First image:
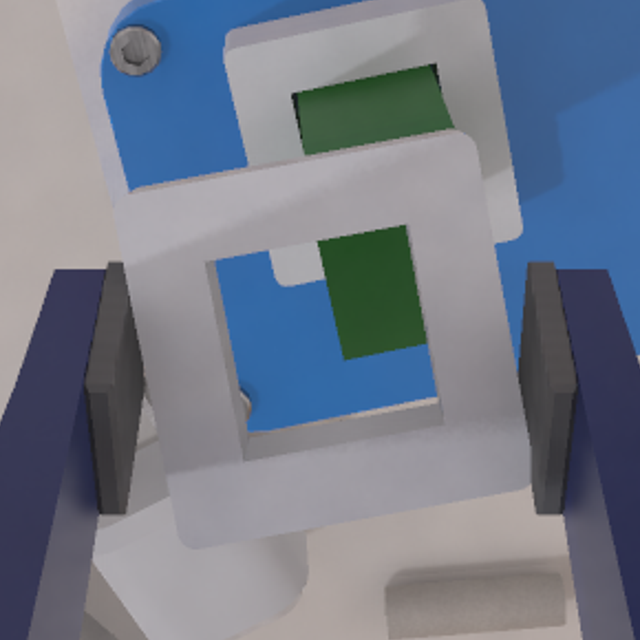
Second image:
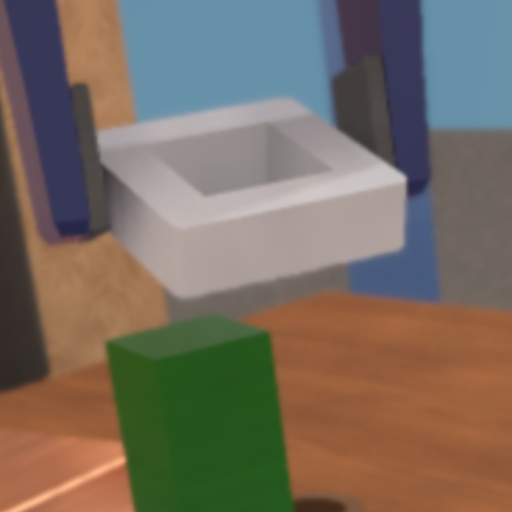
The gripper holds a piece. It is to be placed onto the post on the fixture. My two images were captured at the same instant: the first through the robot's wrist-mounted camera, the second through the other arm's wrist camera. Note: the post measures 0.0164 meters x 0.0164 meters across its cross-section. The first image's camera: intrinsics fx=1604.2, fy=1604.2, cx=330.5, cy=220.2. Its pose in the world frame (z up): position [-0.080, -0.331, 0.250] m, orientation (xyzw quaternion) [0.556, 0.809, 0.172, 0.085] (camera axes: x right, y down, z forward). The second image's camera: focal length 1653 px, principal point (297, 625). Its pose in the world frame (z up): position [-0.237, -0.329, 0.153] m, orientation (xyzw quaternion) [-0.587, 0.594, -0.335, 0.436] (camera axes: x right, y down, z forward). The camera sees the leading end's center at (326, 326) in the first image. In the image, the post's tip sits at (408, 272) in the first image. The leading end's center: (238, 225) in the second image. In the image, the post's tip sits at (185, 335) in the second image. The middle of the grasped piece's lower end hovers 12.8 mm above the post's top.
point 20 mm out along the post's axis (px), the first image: (430, 363)
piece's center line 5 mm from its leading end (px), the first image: (325, 335)
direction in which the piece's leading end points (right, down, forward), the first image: [0.00, -0.10, 1.00]
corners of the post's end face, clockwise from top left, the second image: (104, 340), (214, 313), (270, 331), (154, 359)
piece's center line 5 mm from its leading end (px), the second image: (237, 189)
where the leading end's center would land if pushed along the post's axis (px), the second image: (251, 323)
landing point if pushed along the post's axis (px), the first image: (319, 270)

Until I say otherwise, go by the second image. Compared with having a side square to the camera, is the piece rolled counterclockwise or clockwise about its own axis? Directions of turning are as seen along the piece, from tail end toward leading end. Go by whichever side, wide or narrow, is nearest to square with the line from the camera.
counterclockwise

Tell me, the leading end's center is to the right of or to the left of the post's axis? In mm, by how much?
9 mm right

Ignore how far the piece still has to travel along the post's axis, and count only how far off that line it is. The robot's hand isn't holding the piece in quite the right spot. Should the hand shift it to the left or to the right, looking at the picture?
It should shift it to the left.

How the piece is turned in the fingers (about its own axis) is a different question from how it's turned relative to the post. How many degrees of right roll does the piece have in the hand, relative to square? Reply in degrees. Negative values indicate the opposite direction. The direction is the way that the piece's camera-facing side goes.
11

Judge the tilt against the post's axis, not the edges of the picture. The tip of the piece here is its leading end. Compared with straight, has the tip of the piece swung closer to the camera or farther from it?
farther

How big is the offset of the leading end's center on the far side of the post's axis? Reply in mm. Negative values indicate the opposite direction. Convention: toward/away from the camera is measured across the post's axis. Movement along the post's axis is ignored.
2

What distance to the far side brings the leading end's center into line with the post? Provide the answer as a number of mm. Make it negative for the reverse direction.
-2

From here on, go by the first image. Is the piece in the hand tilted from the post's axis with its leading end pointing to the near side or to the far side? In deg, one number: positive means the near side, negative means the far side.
-17

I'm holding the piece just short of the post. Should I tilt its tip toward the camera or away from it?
Toward the camera.
